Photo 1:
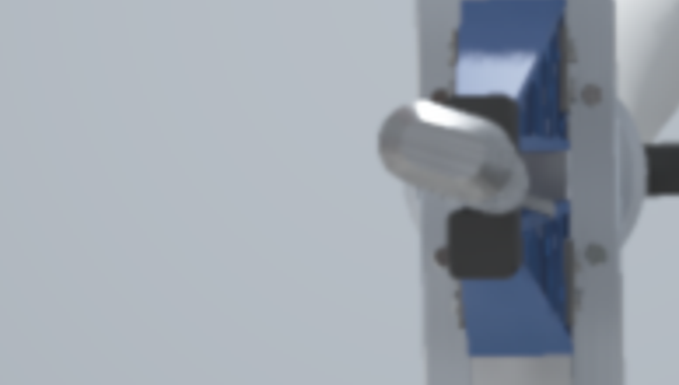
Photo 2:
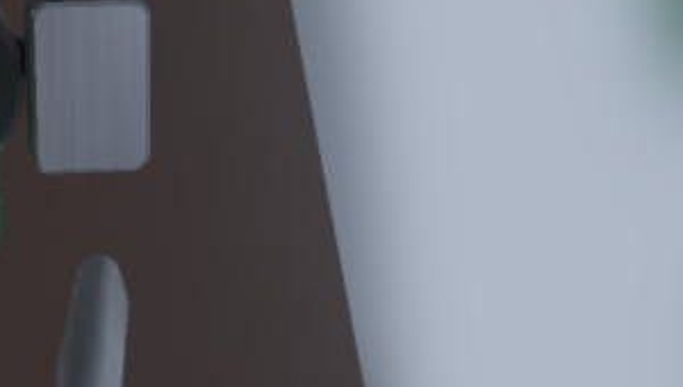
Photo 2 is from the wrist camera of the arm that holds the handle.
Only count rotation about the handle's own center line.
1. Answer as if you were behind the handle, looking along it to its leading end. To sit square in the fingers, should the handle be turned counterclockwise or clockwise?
clockwise

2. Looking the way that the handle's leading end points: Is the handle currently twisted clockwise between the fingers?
no

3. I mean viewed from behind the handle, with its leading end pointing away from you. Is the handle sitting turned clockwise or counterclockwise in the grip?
counterclockwise

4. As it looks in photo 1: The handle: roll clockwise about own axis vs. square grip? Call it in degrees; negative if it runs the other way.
17
